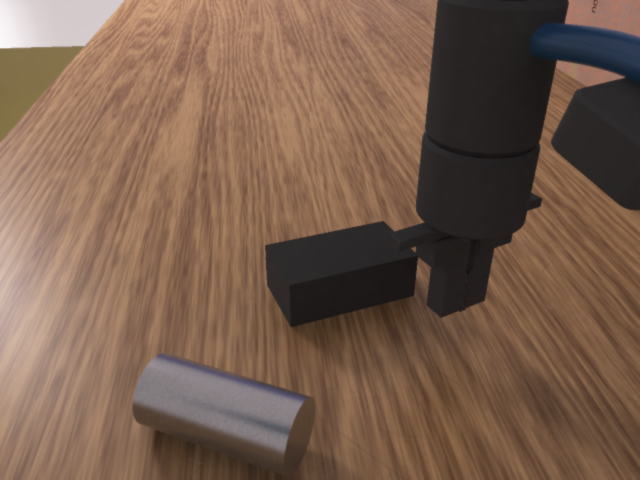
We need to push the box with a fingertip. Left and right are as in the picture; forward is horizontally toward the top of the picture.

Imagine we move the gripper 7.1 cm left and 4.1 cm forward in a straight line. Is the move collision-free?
No
